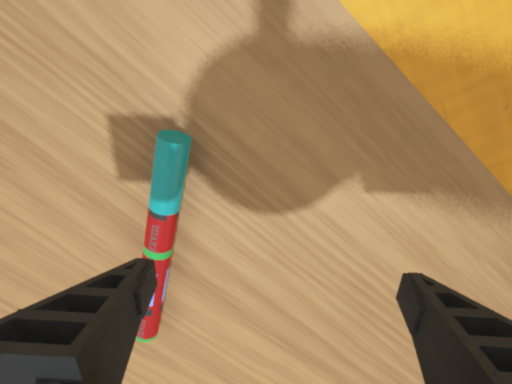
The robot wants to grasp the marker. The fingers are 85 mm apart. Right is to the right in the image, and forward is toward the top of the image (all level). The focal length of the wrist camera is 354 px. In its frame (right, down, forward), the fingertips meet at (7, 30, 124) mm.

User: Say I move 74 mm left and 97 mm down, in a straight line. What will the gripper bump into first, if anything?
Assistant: The table
